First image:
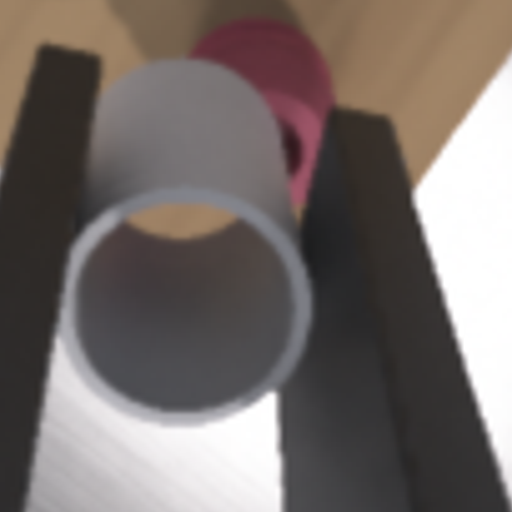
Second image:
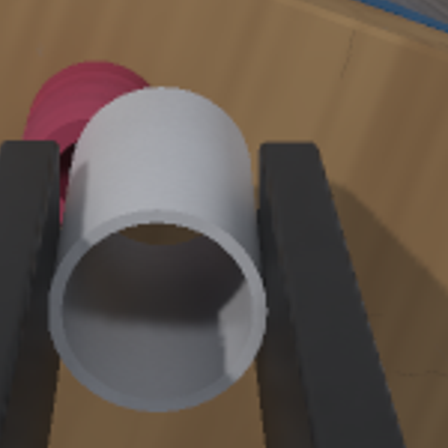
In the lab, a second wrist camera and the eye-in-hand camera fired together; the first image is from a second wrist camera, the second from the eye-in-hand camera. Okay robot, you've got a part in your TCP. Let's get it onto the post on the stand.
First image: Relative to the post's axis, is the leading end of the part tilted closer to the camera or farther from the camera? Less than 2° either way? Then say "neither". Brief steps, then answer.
If it were straight, the part would be seen about 21° from end-on
It's seen about 18° from end-on
Its tail end leans 21 - 18 = 3° closer to the camera, so its leading end points farther from the camera
So: farther
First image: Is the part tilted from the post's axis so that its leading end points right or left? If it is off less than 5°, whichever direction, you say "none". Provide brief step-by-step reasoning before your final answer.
Leading end at (180, 154)
30 mm back along its center line: (183, 278)
If it were straight, that would be at (176, 292)
The difference has a component of 7.3 px right
At about 13.01 px/mm, that's 7.3 / 13.01 = 0.6 mm
Its tail end leans asin(0.6 / 30) = 1° that way, so its leading end points left
So: none
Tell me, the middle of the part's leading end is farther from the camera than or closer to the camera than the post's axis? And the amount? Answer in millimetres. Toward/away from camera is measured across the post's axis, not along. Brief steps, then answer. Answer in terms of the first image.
The first image: leading end at (180, 154), post at (261, 153)
The second image: leading end at (161, 172), post at (90, 175)
Let g be the gap along the axis, d the offset away from the first image's camera, and s the offset to the right in the first image
s ≈ -7.6 mm
In the first image it looks -0.5 mm out along the axis: 0.35 g + 0.93 d + 0.06 s = -0.5
In the second image it looks -1.4 mm out along the axis: 0.3 g - 0.89 d + 0.35 s = -1.4
Solving: g = 1.9 mm, d = -0.8 mm
So: 0.8 mm closer
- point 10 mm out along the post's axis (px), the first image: (265, 192)
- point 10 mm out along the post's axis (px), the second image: (86, 205)
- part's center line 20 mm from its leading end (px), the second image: (159, 243)
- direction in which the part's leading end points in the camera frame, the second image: [0.00, -0.26, 0.97]
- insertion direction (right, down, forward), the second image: [-0.01, -0.22, 0.98]
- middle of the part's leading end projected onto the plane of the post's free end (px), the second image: (161, 166)
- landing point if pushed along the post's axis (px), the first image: (180, 147)
